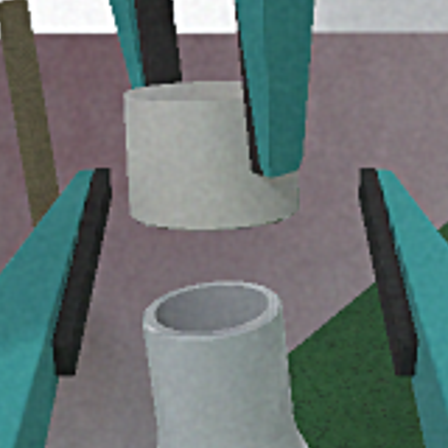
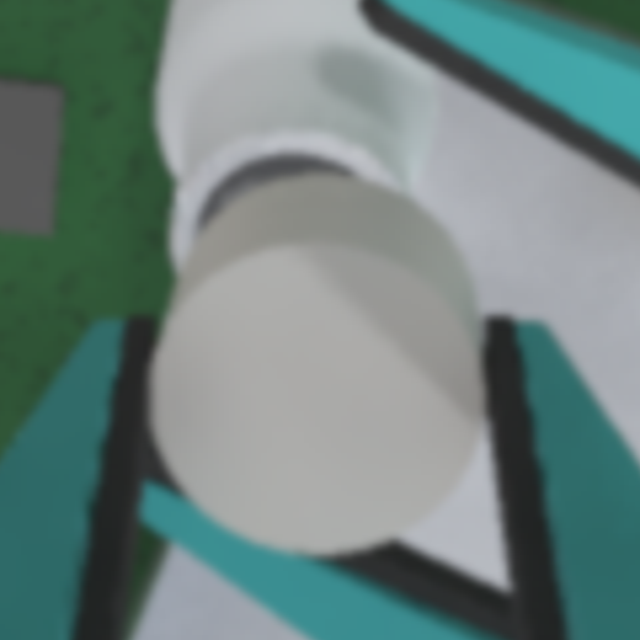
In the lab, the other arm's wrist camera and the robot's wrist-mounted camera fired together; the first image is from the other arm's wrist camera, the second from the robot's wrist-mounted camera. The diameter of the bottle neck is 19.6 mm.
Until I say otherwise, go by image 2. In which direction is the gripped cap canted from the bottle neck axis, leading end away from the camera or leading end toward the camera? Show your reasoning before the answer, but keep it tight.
If it were straight, the gripped cap would be seen about 27° from end-on
It's seen about 21° from end-on
Its back end leans 27 - 21 = 6° toward the camera, so its leading end points away from the camera
=> Away
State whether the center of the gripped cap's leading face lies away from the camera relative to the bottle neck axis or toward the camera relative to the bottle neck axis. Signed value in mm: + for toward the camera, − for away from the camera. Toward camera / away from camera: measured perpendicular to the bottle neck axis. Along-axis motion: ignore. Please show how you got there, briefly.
Image 2: leading end at (325, 319), bottle neck at (293, 245)
Image 1: leading end at (214, 211), bottle neck at (211, 307)
Let g be the gap along the axis, d the offset away from image 2's camera, and s the offset to the right in image 2
s ≈ 2.6 mm
In image 2 it looks 5.4 mm out along the axis: 0.43 g + 0.9 d - 0.02 s = 5.4
In image 1 it looks 12.7 mm out along the axis: 0.92 g - 0.19 d - 0.34 s = 12.7
Solving: g = 14.6 mm, d = -0.9 mm
=> 0.9
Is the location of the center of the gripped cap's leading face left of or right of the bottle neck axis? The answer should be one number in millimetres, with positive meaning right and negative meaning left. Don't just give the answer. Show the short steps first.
Leading end at (325, 319), bottle neck at (293, 245)
Gap along the axis ≈ 14.6 mm
Pushed straight on, it lands at (325, 236)
Its miss has a component of 32.1 px right
Scale that way ≈ 12.52 px/mm
Offset = 32.1 / 12.52 = 2.6 mm
=> 2.6
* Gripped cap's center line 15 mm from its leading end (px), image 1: (210, 99)
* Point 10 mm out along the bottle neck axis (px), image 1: (203, 240)
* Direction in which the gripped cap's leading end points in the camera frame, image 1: [0.03, 0.98, 0.21]
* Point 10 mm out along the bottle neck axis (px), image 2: (291, 301)
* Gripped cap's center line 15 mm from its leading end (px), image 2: (317, 396)
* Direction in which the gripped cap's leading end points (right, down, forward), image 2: [0.04, -0.37, 0.93]
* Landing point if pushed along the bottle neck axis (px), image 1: (226, 310)
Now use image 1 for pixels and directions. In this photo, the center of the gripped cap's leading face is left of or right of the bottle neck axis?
Right
